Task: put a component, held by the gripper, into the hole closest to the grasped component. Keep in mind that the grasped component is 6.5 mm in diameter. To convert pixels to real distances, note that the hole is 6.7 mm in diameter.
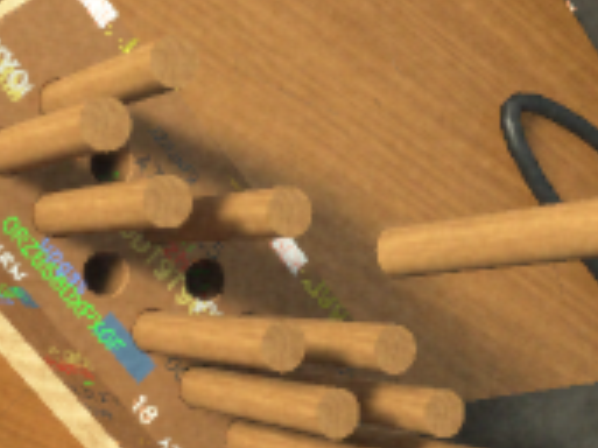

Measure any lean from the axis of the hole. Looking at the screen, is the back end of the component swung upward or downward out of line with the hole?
upward
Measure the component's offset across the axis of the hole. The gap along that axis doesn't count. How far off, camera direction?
4.3 mm too far from the camera.
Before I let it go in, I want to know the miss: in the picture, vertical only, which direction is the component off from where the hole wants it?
Up
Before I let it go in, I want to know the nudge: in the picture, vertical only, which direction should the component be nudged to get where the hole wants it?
Down
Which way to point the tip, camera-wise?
Away from the camera.
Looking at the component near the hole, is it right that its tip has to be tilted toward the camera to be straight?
No
